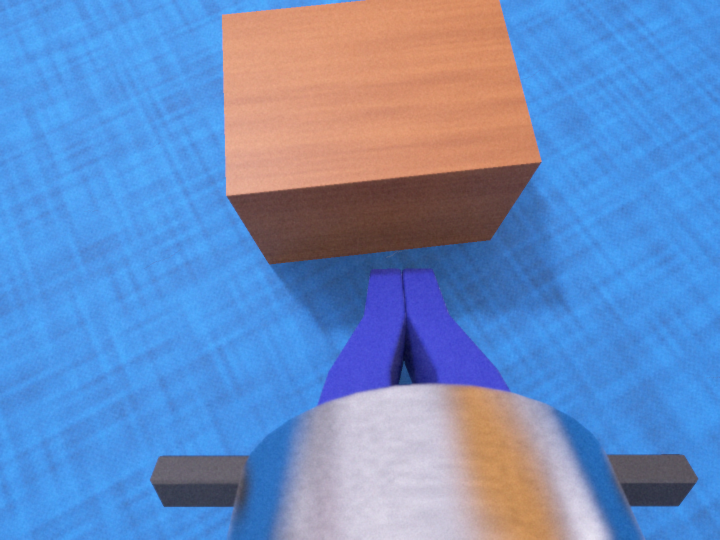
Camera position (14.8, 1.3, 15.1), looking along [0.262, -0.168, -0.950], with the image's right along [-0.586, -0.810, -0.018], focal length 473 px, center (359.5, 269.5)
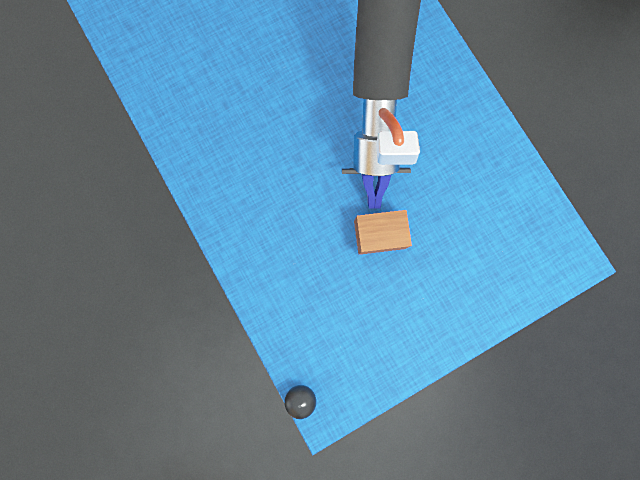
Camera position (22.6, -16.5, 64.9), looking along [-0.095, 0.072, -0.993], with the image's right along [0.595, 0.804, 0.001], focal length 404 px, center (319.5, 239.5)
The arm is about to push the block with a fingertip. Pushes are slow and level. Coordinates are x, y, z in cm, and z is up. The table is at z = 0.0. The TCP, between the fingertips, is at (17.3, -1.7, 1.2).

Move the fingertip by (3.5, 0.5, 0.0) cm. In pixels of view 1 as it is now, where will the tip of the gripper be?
(321, 217)

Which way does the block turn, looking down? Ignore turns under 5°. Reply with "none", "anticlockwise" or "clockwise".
clockwise

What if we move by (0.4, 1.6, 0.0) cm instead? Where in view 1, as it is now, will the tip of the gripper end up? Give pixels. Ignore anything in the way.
(349, 315)

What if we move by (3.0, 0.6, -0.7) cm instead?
(330, 240)

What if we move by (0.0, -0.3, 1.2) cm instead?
(411, 278)
